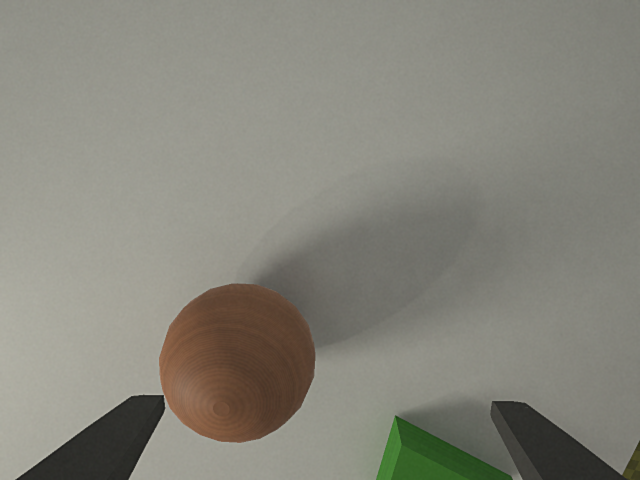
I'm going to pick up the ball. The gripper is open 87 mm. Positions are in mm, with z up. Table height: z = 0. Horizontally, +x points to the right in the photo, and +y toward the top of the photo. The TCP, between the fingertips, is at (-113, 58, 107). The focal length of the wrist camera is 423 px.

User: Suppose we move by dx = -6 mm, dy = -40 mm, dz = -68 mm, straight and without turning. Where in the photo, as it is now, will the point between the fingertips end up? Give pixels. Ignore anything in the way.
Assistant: (314, 382)

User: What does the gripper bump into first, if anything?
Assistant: The ball
